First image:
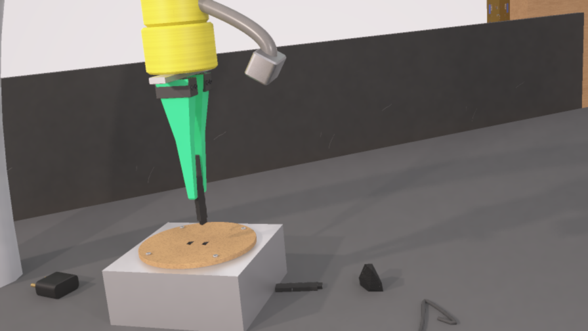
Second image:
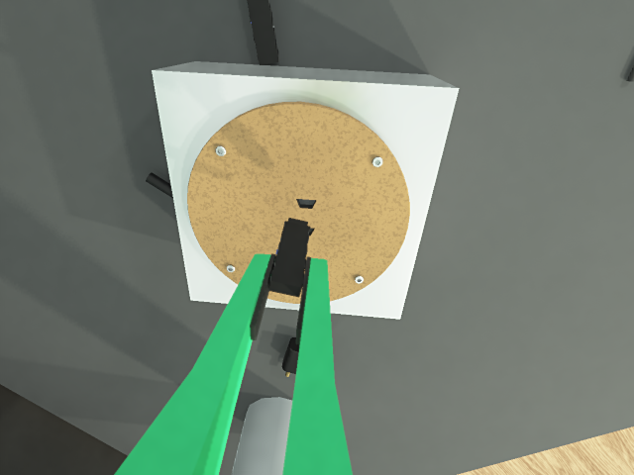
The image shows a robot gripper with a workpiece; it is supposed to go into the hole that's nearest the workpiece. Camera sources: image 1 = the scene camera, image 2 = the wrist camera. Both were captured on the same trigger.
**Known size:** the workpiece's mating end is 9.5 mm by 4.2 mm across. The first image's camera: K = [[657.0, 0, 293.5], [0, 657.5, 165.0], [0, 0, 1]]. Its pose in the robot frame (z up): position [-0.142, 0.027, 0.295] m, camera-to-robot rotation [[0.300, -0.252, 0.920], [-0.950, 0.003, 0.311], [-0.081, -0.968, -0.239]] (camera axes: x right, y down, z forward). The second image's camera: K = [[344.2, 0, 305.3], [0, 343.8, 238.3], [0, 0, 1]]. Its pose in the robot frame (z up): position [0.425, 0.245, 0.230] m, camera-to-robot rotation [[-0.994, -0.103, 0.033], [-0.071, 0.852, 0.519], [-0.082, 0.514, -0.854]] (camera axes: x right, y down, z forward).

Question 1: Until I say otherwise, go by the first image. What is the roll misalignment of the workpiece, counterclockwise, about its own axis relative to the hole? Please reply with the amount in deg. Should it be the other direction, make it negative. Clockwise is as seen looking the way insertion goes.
-10
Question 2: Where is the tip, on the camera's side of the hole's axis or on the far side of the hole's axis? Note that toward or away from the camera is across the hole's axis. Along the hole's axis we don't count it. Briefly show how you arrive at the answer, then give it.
The first image: tip at (203, 223), hole at (205, 243)
The second image: tip at (297, 223), hole at (306, 203)
Let g be the gap along the axis, d the offset away from the first image's camera, and s the offset to the right in the first image
s ≈ 0.3 mm
In the first image it looks 20.1 mm out along the axis: 0.94 g + 0.34 d = 20.1
In the second image it looks -2.3 mm across the axis (right is positive): -0.84 d - 0.54 s = -2.3
Solving: g = 20.5 mm, d = 2.5 mm
Final answer: Far side
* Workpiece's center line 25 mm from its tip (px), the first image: (200, 200)
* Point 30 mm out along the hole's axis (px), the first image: (201, 215)
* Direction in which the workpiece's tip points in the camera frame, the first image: [0.09, 0.96, 0.25]
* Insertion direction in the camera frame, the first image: [0.08, 0.97, 0.24]
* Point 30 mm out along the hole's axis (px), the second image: (300, 231)
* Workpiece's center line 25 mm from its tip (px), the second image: (292, 251)
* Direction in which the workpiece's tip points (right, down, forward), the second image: [0.07, -0.52, 0.85]
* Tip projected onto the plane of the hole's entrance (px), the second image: (301, 205)
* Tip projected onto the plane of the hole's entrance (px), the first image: (205, 242)
